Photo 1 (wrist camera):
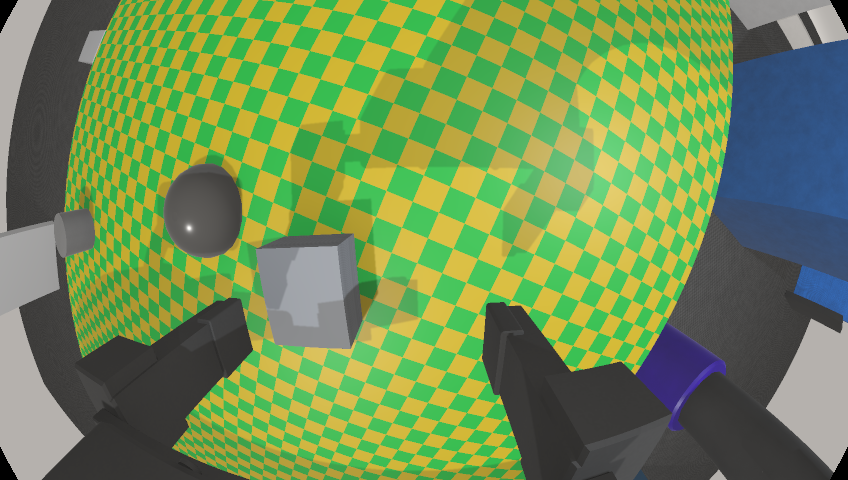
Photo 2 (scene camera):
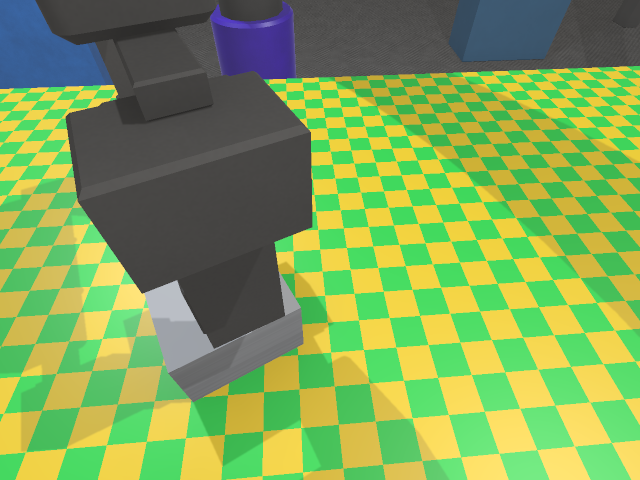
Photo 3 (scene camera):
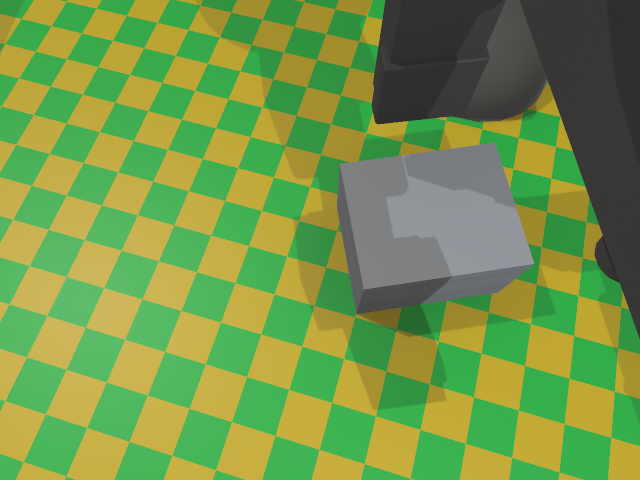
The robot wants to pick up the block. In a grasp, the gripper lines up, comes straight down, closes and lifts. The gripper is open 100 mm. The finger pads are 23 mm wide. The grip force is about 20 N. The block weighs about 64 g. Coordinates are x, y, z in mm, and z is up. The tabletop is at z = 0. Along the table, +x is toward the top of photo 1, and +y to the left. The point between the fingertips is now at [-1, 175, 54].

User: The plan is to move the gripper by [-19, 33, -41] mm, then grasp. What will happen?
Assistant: It's held firmly, and lifts cleanly.

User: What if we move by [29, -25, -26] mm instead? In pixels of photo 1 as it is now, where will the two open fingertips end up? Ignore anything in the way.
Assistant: [310, 249] and [528, 246]

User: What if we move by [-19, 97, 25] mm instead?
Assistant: [110, 349] and [235, 392]
